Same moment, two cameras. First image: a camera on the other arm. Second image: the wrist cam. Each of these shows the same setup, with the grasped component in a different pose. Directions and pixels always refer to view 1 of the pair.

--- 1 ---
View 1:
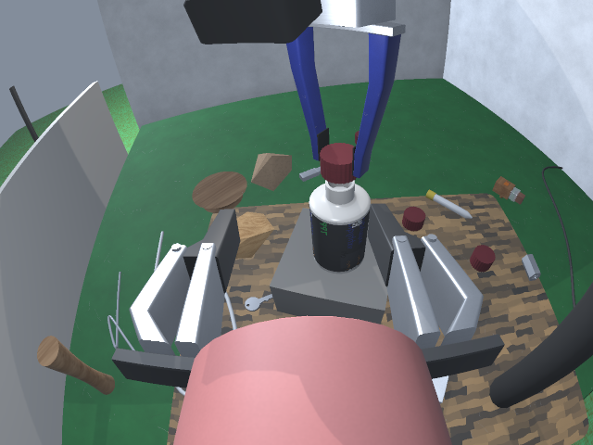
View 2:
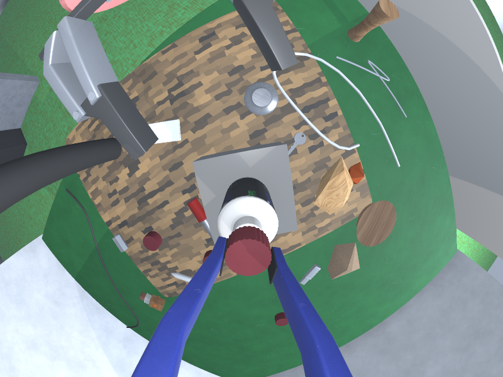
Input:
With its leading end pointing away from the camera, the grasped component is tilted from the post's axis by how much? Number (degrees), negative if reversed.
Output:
0

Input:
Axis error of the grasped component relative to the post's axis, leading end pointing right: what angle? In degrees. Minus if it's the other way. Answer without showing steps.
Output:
0

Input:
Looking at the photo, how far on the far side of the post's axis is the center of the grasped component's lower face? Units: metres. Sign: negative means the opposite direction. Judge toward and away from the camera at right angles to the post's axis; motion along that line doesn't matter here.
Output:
-0.0002

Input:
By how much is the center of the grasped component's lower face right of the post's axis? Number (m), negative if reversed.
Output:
-0.0002

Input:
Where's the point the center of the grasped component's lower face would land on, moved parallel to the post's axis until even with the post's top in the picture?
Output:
(339, 181)

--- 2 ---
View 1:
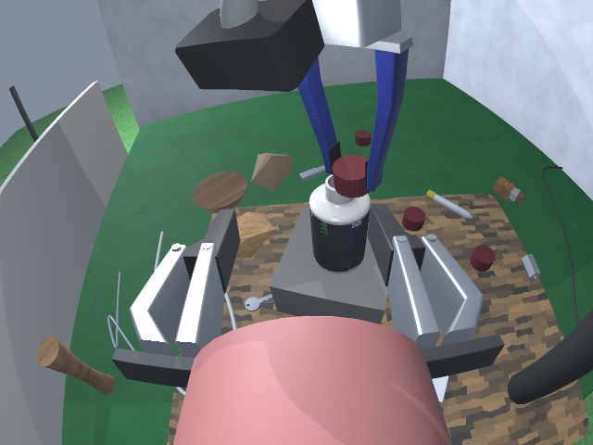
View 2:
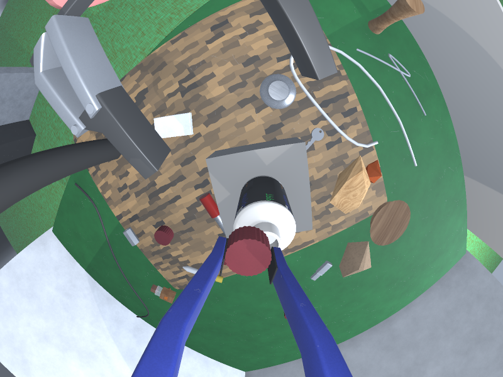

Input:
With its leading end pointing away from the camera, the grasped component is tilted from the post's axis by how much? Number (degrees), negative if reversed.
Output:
3

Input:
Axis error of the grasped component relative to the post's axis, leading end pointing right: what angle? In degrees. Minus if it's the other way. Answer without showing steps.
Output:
4

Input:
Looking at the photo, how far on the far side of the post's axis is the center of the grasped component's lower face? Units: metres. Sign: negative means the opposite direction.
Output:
-0.0083

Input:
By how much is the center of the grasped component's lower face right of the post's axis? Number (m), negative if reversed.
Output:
0.0122

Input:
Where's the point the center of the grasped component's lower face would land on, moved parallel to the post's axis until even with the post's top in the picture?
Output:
(353, 187)

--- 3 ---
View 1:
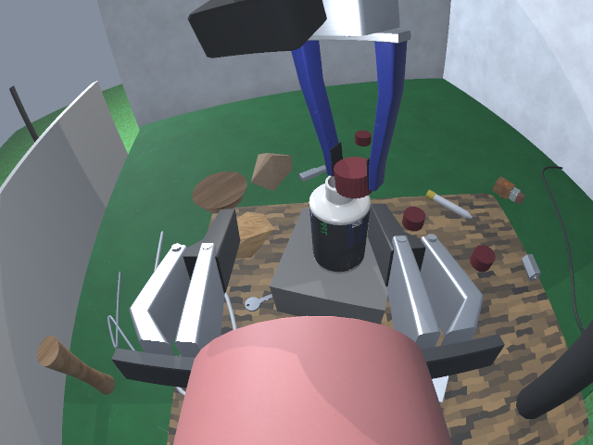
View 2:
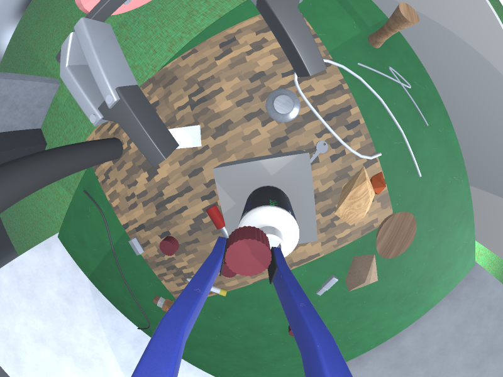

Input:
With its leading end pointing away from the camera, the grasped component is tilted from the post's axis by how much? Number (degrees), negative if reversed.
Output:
-4

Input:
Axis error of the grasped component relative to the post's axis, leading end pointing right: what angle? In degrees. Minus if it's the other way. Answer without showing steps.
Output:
5

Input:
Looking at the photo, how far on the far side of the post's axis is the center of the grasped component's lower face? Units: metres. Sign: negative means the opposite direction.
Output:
-0.0112

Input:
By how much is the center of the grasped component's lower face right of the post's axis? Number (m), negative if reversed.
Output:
0.0136

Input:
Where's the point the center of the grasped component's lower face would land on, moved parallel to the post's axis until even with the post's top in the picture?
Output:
(354, 190)

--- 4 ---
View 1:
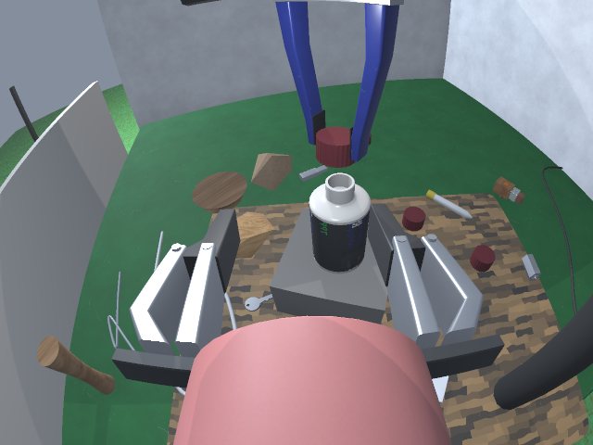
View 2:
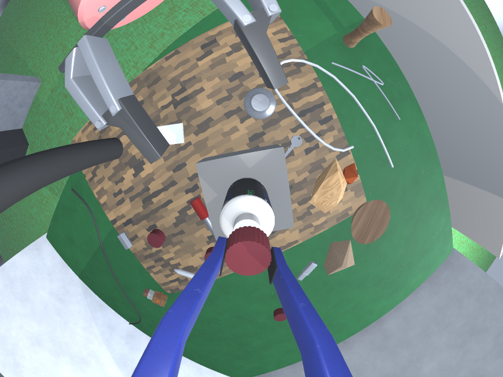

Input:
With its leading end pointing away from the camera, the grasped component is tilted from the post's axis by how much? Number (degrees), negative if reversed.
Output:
-3

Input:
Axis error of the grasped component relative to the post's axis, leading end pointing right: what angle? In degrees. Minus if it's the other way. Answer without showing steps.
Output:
-3

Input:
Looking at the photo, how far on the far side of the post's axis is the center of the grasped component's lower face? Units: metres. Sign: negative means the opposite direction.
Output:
-0.0051

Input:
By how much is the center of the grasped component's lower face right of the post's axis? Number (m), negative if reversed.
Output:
-0.0032

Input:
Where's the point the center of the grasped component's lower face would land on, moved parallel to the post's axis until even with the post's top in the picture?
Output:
(336, 185)

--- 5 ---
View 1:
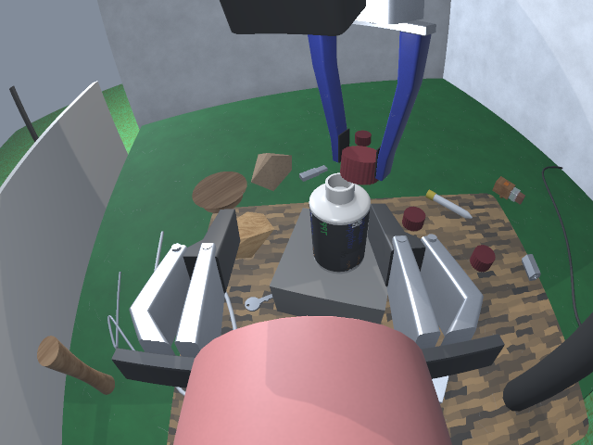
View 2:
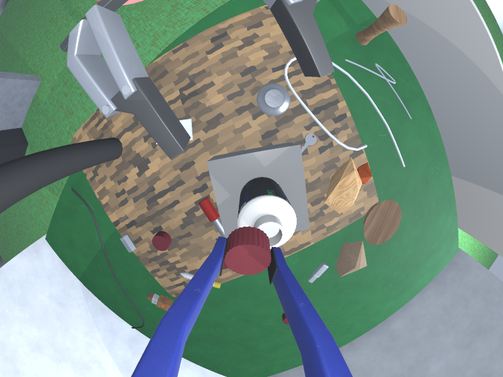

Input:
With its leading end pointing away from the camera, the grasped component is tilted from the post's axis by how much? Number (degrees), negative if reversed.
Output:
-10

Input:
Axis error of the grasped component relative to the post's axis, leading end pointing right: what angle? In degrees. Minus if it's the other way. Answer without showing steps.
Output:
-5

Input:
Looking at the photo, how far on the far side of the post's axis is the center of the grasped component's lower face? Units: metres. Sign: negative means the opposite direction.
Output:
-0.0086

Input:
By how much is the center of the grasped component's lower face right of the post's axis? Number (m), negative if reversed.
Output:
0.0174

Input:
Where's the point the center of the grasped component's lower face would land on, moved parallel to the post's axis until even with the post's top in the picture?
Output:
(358, 188)

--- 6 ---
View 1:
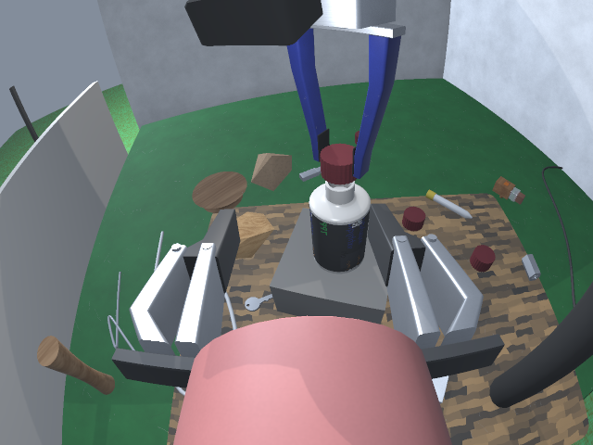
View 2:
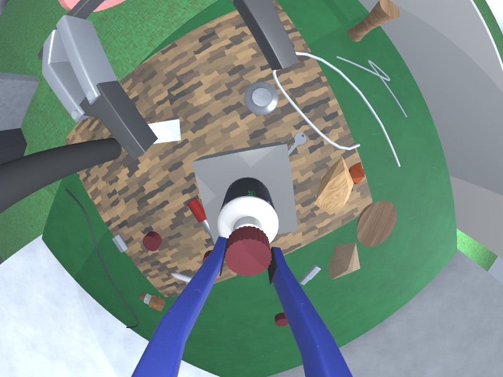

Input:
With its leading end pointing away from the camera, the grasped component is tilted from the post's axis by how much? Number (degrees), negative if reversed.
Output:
0

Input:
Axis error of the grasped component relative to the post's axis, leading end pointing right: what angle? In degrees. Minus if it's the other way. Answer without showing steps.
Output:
0

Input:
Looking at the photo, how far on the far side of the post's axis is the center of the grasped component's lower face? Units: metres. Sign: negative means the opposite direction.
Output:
0.0000

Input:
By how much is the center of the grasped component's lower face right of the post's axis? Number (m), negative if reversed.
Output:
0.0000

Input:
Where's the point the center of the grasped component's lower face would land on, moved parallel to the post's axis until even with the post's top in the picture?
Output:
(340, 181)
